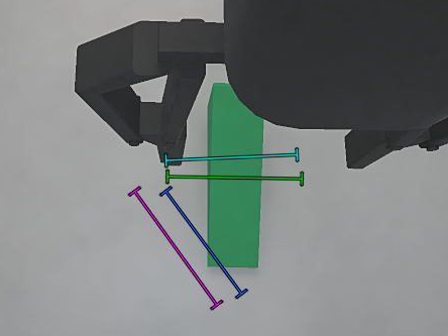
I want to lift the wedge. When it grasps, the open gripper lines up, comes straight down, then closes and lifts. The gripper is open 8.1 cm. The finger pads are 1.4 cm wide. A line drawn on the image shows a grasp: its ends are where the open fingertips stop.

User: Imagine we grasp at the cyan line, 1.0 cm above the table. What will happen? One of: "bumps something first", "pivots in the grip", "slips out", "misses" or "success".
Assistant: success
